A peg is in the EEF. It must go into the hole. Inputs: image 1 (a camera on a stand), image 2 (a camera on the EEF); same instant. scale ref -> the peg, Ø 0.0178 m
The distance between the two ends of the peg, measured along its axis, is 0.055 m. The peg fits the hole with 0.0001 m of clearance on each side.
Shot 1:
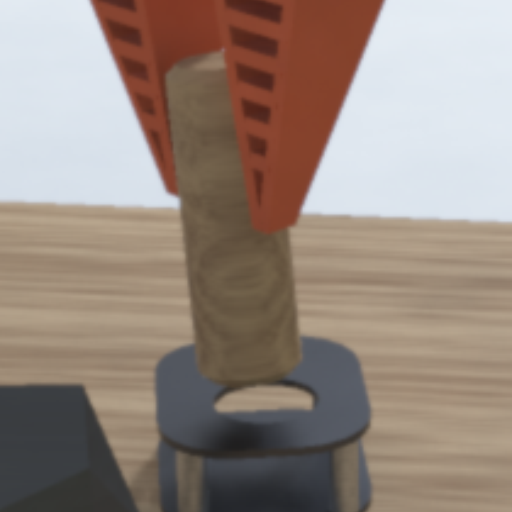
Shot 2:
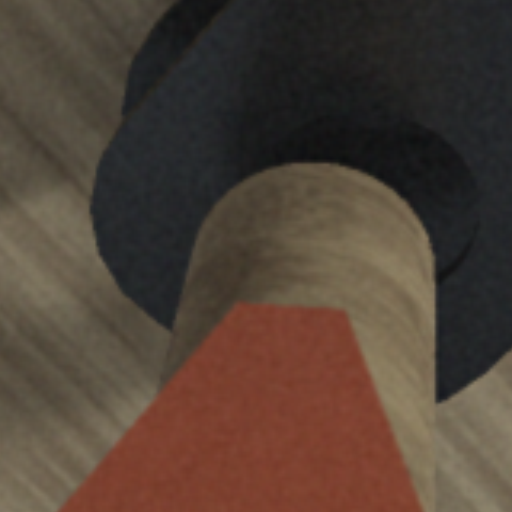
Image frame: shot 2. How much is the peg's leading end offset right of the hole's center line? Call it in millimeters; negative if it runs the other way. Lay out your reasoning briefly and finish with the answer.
Leading end at [314, 259], hole at [364, 211]
Gap along the axis ≈ 6.2 mm
Pushed straight in, it lands at [320, 211]
Its miss has a component of 44.0 px left
Scale that way ≈ 12.88 px/mm
Offset = 44.0 / 12.88 = 3.4 mm
Final answer: -3.4

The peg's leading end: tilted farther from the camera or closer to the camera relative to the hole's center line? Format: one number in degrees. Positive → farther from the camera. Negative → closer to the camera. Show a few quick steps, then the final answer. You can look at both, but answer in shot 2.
If it were straight, the peg would be seen about 36° from end-on
It's seen about 30° from end-on
Its tail end leans 36 - 30 = 6° closer to the camera, so its leading end points farther from the camera
Final answer: 6

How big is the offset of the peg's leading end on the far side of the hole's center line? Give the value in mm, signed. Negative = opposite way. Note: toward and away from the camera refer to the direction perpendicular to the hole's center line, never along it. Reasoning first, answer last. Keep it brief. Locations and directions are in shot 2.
Shot 2: leading end at [314, 259], hole at [364, 211]
Shot 1: leading end at [250, 373], hole at [266, 400]
Let g be the gap along the axis, d the offset away from shot 2's camera, and s the offset to the right in shot 2
s ≈ -3.4 mm
In shot 2 it looks 3.8 mm out along the axis: 0.57 g + 0.82 d + 0.02 s = 3.8
In shot 1 it looks 4.6 mm out along the axis: 0.91 g - 0.34 d + 0.26 s = 4.6
Solving: g = 6.2 mm, d = 0.4 mm
Final answer: 0.4
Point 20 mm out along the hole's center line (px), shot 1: [263, 292]
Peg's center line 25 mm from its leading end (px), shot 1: [236, 232]
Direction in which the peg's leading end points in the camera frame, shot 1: [0.08, 0.97, 0.24]
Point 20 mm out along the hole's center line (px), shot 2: [351, 382]
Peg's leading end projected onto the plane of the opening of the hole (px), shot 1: [251, 406]
